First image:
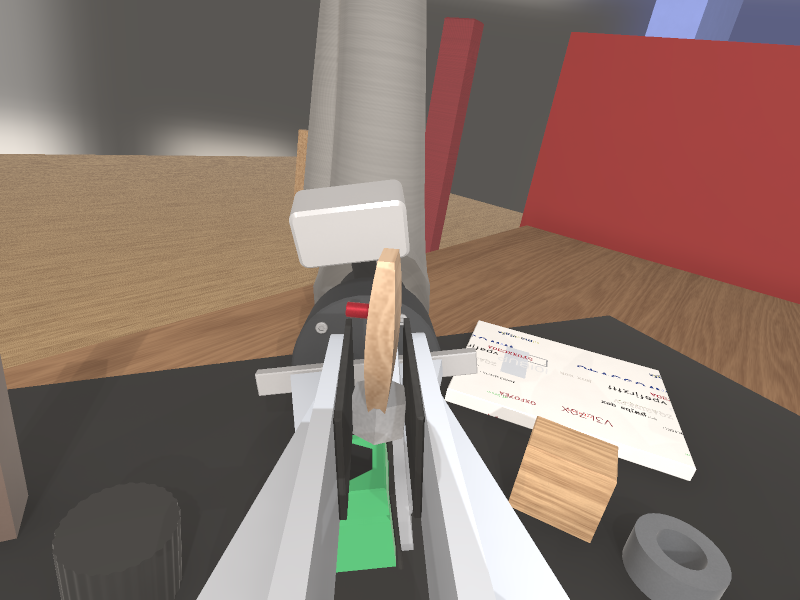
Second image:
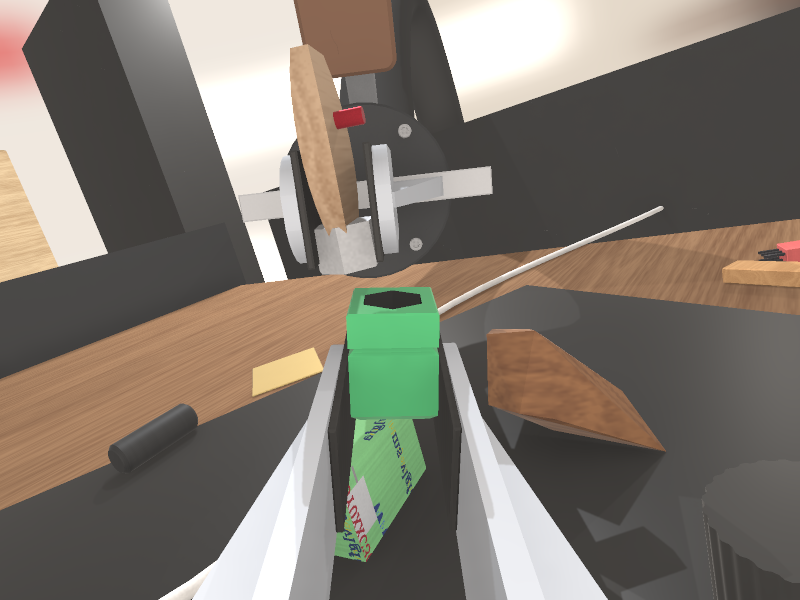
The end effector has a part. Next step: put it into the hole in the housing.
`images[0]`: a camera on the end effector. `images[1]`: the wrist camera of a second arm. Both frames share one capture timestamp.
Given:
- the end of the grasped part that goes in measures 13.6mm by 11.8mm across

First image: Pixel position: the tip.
(378, 427)

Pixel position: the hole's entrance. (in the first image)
(346, 461)

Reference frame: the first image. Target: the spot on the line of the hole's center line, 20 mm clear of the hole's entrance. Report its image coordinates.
(334, 386)

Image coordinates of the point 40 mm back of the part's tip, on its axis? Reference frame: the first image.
(388, 257)

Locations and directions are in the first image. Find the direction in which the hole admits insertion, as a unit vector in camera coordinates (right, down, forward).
[0.10, 0.93, 0.35]

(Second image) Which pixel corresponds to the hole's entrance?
(392, 299)

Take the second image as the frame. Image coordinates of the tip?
(352, 266)

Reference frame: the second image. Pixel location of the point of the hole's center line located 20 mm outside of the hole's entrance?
(390, 203)

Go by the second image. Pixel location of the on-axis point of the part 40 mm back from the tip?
(308, 54)

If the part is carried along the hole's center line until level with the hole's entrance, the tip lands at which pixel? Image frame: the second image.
(353, 301)

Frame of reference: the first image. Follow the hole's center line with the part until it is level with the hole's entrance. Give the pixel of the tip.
(381, 454)

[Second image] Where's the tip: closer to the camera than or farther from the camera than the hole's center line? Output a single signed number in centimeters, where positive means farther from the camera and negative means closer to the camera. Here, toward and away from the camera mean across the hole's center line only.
-0.10

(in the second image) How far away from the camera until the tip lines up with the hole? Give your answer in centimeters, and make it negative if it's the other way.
0.10

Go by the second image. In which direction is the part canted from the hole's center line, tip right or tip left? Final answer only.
Right

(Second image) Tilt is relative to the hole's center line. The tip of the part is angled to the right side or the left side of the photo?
It is angled to the right side.

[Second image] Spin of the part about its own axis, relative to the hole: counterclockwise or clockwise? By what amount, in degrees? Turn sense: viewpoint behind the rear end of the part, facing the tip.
Clockwise, 7.6°
